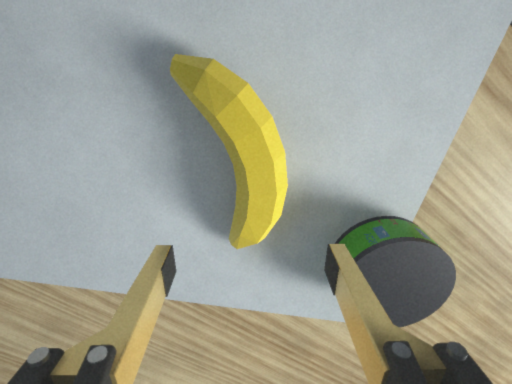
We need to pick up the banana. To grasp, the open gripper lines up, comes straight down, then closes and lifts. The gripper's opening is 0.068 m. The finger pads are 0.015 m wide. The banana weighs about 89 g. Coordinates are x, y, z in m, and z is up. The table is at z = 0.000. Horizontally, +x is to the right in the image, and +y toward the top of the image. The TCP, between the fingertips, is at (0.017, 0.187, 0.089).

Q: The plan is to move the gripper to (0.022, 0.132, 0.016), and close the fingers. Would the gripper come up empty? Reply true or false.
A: true
